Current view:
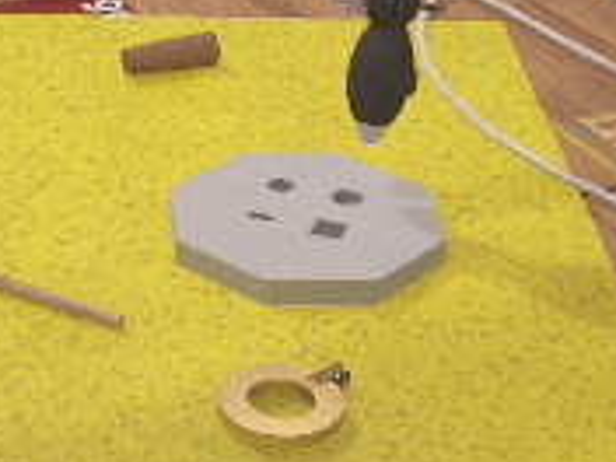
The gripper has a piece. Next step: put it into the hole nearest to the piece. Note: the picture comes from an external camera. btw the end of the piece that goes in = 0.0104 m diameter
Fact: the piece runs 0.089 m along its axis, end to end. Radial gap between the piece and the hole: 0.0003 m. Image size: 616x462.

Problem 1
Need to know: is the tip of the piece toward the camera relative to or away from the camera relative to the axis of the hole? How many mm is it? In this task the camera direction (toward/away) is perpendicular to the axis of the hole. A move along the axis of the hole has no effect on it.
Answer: Can't tell exactly from this view: somewhere between 0 mm and 12 mm away. A closer look or another angle would help.
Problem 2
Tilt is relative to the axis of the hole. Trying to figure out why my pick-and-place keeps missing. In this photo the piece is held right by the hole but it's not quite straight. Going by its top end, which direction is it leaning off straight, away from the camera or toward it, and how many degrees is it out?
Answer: Away from the camera, 10°
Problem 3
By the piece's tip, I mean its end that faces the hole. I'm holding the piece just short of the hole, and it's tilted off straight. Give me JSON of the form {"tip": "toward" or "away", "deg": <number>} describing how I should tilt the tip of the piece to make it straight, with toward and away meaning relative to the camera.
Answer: {"tip": "away", "deg": 10}
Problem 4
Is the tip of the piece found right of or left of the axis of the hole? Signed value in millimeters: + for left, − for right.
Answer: -5
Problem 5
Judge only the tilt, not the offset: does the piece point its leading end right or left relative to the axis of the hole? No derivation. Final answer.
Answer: left
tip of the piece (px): (369, 141)
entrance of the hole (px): (347, 197)
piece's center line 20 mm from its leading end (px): (378, 83)
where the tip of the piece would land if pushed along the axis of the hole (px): (363, 195)
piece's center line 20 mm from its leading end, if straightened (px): (375, 86)
